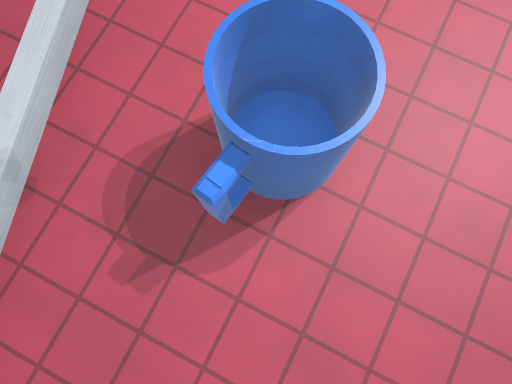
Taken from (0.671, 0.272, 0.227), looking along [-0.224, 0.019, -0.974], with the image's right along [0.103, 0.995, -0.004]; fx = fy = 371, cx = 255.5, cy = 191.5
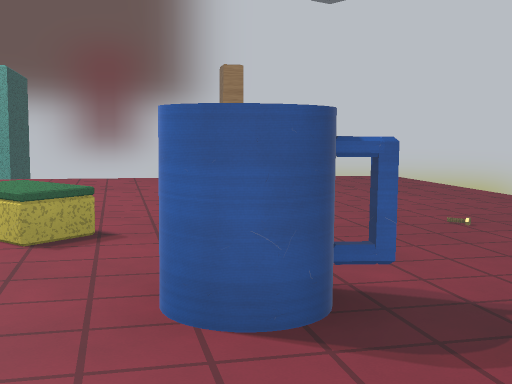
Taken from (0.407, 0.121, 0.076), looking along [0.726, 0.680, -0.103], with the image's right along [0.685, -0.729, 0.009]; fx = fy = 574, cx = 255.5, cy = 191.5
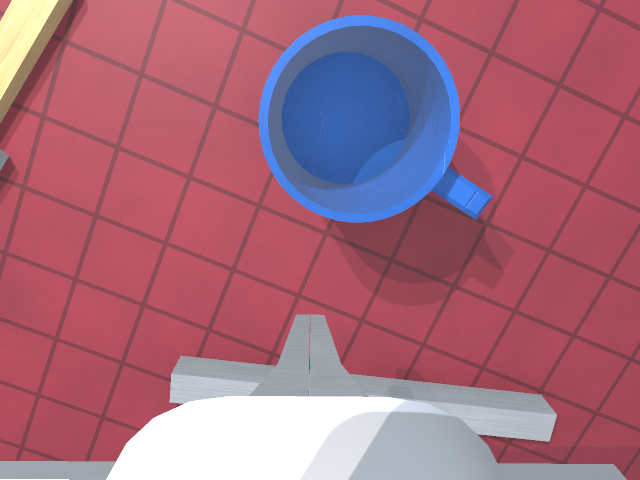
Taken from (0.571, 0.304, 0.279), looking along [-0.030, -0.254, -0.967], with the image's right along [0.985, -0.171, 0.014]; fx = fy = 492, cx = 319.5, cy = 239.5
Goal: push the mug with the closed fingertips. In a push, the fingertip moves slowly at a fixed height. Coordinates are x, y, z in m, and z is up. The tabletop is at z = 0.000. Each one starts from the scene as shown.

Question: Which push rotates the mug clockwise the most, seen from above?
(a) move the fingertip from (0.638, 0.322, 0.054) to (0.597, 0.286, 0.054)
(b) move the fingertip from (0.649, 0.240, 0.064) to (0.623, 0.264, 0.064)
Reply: (a)
